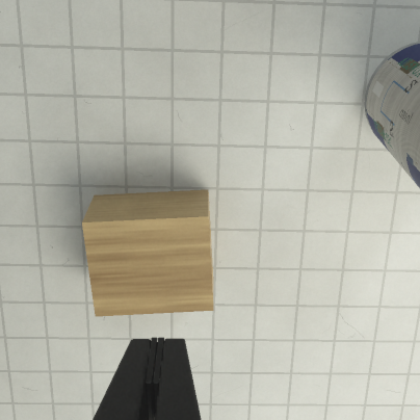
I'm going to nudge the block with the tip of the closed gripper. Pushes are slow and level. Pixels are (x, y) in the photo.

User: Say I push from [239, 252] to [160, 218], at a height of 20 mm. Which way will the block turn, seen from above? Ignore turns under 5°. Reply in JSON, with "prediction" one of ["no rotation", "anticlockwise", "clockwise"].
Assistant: {"prediction": "anticlockwise"}
